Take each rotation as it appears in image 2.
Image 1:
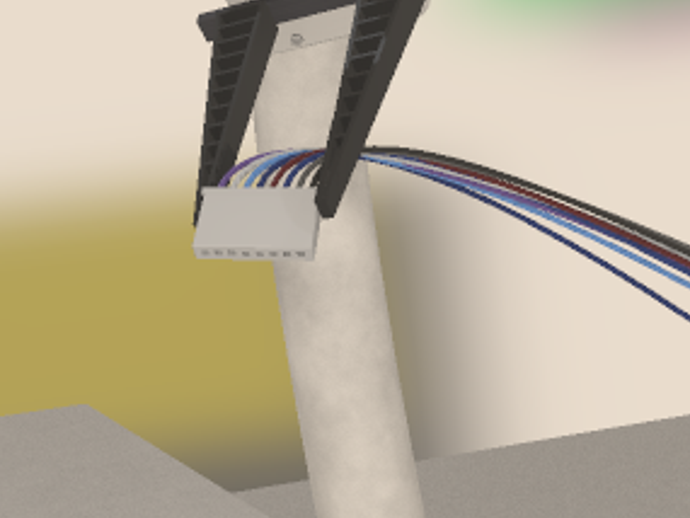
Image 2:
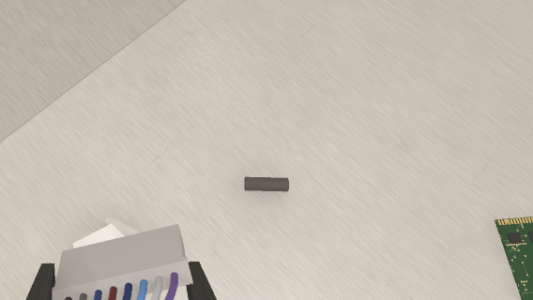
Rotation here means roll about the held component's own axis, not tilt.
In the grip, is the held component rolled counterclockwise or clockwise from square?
counterclockwise

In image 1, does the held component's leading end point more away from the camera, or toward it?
toward

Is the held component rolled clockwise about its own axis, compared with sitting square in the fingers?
no
